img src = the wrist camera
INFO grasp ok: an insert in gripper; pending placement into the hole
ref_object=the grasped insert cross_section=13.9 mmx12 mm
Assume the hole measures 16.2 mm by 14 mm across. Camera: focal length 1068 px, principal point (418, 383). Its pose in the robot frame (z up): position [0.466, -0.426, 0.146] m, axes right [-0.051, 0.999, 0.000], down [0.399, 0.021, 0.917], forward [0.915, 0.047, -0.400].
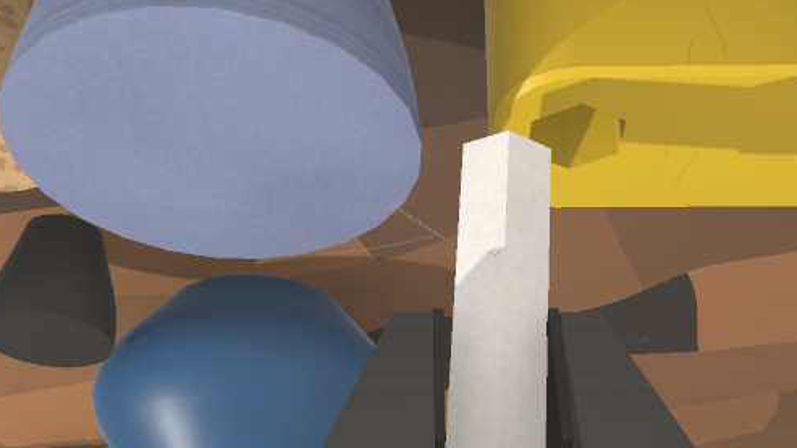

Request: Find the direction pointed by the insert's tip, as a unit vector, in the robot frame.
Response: [0.01, 0.07, -1.00]
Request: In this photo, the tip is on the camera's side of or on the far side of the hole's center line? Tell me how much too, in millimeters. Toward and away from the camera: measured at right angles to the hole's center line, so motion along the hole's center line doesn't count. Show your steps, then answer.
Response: Tip at (505, 161), hole at (575, 137)
Gap along the axis ≈ 9.8 mm
Pushed straight in, it lands at (503, 104)
Its miss has a component of 39.0 px towards the camera
Scale that way ≈ 4.2 px/mm
Offset = 39.0 / 4.2 = 9.3 mm
Answer: Camera's side, 9.3 mm
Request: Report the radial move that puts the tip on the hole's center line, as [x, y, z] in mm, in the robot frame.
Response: [7.2, 11.9, 0.0]
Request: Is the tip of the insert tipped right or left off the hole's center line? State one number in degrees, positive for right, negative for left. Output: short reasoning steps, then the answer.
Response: Tip at (505, 161)
30 mm back along its center line: (497, 353)
If it were straight, that would be at (512, 354)
The difference has a component of 14.8 px left
At about 7.76 px/mm, that's 14.8 / 7.76 = 1.9 mm
Its rear end leans asin(1.9 / 30) = 4° that way, so its tip points right
Answer: 4
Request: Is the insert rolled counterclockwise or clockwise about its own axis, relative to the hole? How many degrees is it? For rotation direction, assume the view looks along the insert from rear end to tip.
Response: Clockwise, 1°
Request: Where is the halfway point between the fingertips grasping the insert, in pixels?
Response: (492, 342)
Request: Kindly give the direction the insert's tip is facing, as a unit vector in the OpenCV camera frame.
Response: [0.07, -0.91, 0.41]
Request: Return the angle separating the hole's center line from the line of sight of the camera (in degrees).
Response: 54°
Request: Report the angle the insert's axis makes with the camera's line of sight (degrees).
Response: 54°
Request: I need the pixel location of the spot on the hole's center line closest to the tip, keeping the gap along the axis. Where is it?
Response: (579, 192)
